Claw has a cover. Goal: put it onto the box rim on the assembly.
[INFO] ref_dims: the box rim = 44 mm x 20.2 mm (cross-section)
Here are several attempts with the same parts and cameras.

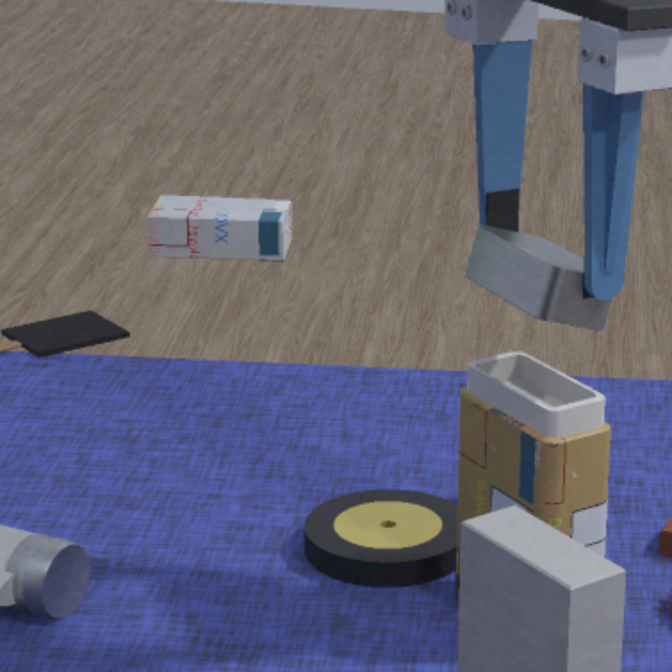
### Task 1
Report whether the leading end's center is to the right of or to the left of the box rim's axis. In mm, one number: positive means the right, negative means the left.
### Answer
-1.6
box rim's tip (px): [535, 380]
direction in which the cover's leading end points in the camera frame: [-0.29, 0.94, 0.19]

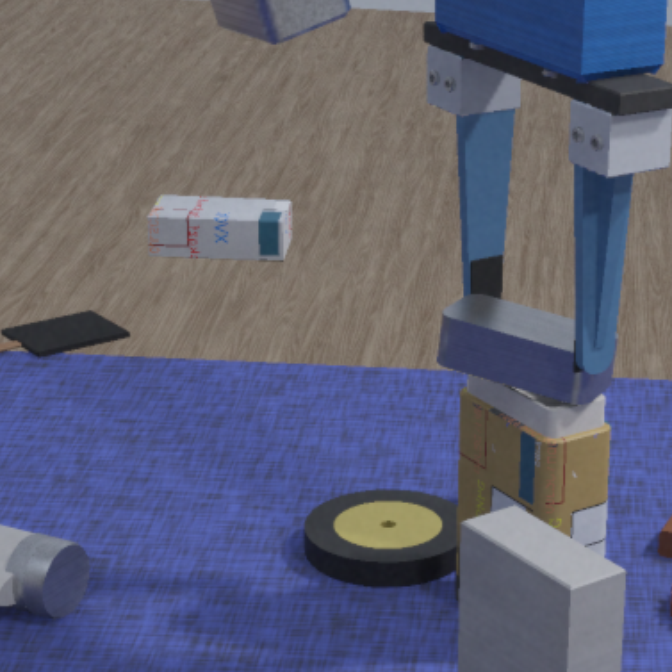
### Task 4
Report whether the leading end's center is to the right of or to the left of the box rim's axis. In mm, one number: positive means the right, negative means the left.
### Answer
-3.4
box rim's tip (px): [535, 380]
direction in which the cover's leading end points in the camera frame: [-0.16, 0.91, 0.38]

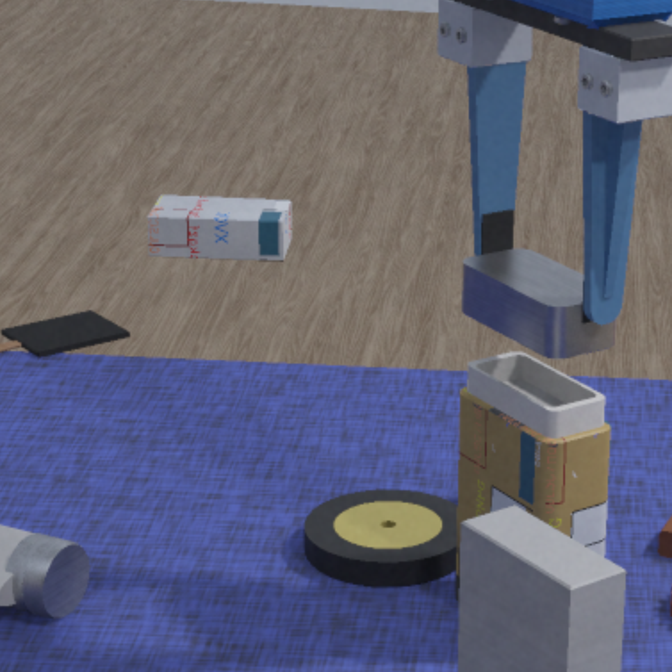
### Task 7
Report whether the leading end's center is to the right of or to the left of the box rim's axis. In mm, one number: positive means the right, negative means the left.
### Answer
0.0
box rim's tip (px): [535, 380]
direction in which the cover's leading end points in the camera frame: [-0.06, 0.92, 0.39]

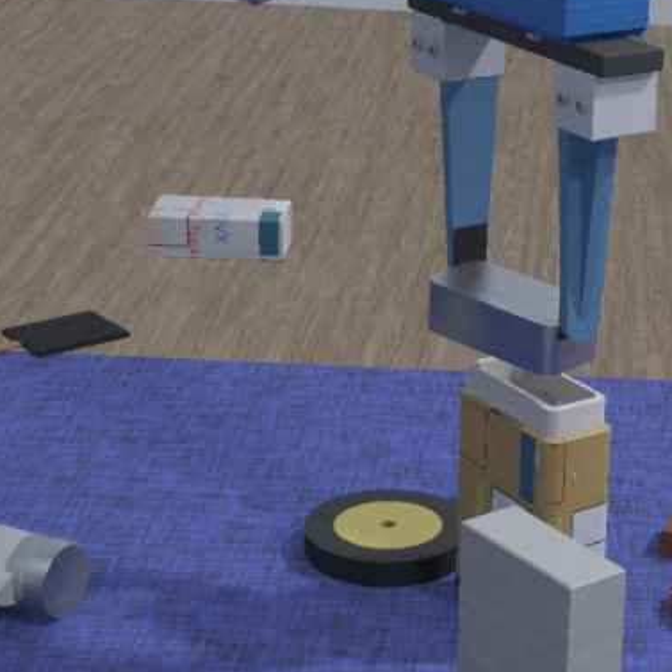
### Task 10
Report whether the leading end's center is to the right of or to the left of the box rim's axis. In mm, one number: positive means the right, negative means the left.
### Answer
-7.3
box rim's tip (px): [535, 380]
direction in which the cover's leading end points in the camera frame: [-0.10, 0.90, 0.43]

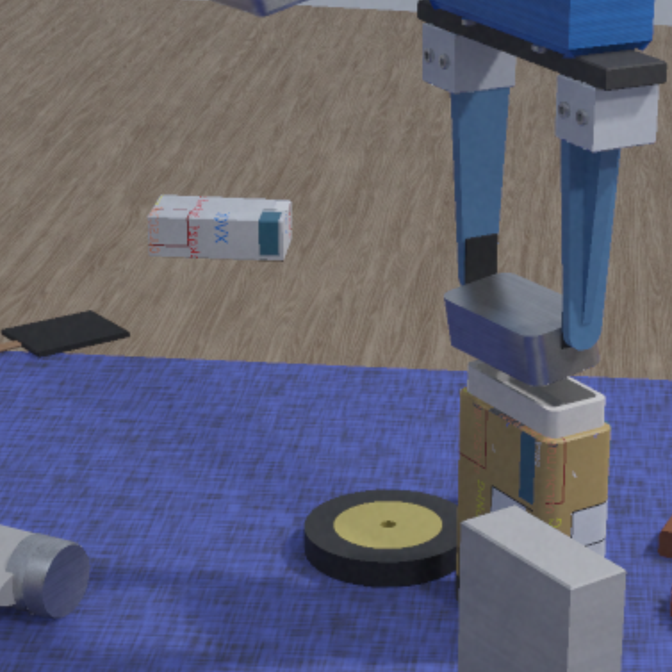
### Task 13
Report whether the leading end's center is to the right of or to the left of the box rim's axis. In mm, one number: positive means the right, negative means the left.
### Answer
-3.5
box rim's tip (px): [535, 380]
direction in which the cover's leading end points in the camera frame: [0.09, 0.89, 0.44]

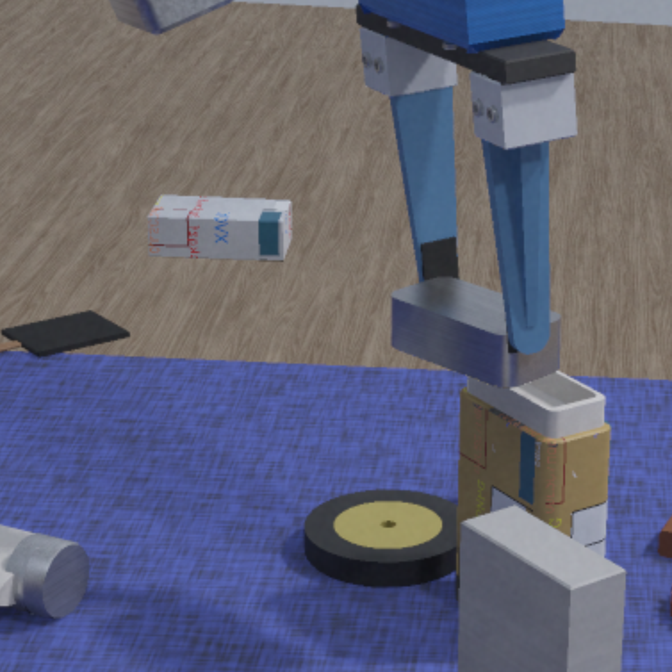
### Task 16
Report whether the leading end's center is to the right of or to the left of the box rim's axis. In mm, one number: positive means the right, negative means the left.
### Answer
-17.4
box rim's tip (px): [535, 380]
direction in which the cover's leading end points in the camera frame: [-0.05, 0.92, 0.39]

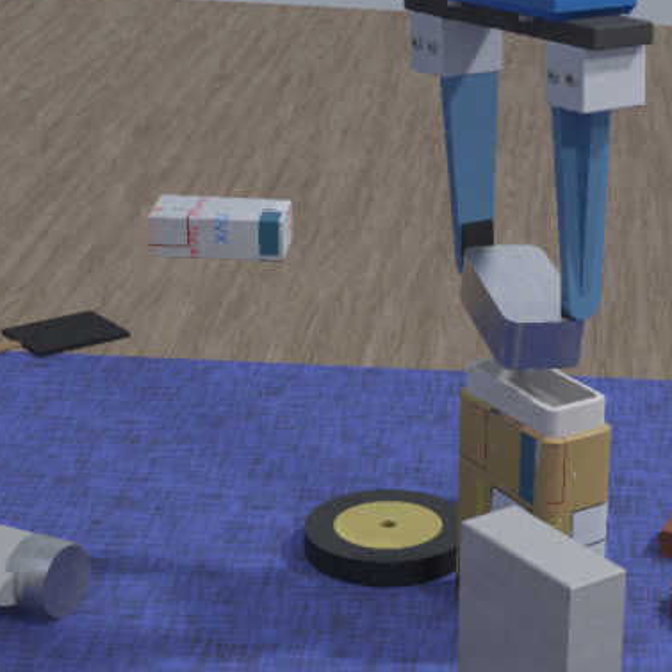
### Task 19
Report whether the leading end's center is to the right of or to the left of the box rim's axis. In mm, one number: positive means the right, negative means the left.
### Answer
-5.5
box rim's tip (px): [535, 380]
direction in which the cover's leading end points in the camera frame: [-0.15, 0.86, 0.49]
